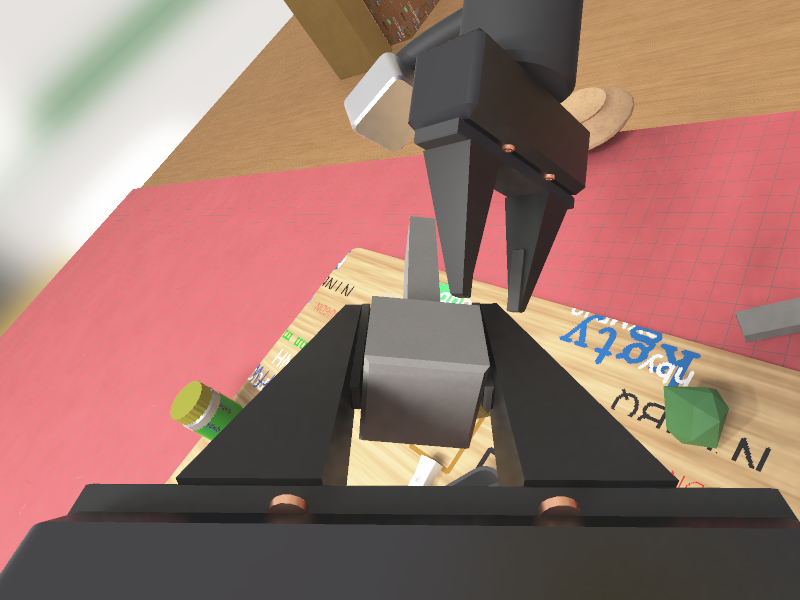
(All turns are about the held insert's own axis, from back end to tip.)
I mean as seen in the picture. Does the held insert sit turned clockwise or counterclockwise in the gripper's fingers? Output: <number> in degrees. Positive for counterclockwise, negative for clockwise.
-7
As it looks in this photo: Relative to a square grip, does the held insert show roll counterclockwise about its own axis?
No
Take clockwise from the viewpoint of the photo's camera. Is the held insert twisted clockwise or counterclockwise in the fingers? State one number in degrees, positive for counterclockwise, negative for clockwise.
-7
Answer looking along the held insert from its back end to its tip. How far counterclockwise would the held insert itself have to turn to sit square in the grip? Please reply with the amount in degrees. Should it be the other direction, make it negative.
7
